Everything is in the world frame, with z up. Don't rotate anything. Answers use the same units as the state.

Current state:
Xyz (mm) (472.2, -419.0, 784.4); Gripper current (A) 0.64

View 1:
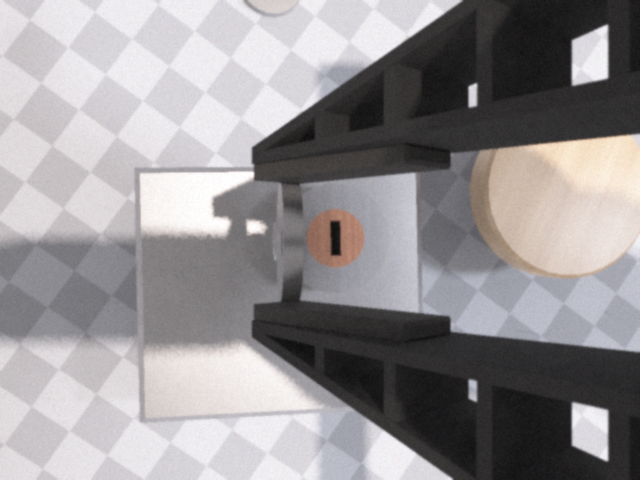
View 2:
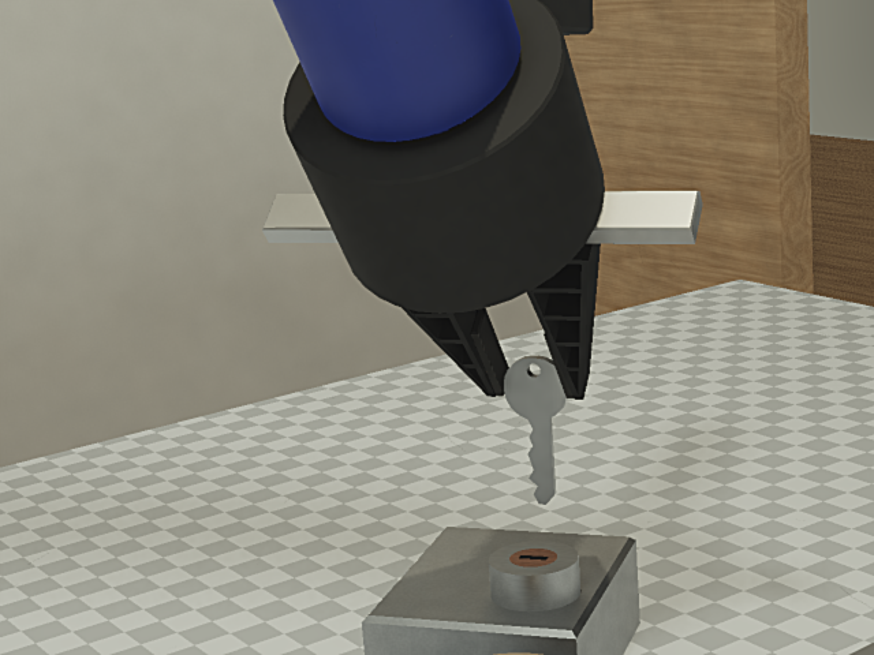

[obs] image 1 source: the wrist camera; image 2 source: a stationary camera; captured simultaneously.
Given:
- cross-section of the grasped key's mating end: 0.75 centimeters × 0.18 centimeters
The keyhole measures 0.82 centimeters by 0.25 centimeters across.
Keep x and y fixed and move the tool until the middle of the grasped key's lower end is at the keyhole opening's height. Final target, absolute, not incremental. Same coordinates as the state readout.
(472.2, -419.0, 773.5)

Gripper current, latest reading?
0.64 A

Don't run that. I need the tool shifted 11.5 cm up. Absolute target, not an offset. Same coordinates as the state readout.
(472.2, -419.0, 899.4)
